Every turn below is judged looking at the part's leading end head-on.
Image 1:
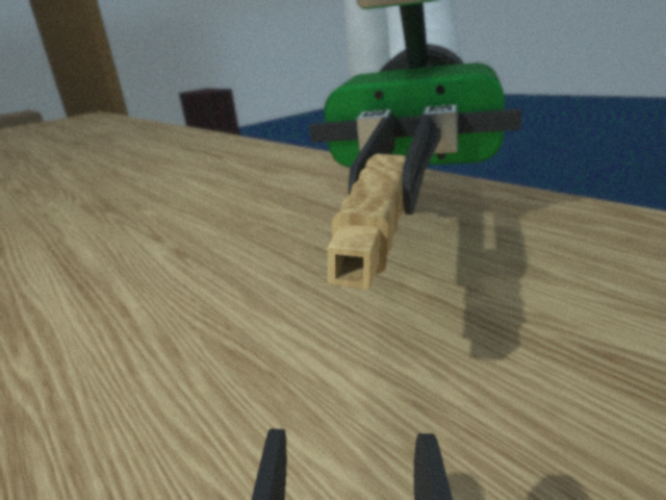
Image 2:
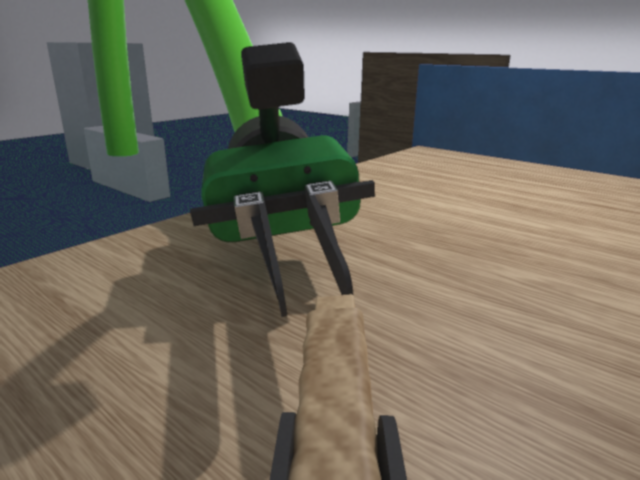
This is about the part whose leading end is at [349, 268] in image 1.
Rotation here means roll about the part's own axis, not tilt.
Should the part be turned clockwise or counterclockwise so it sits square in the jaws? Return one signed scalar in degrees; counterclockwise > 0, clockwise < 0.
+6.5
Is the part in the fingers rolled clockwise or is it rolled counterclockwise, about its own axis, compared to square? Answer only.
Clockwise
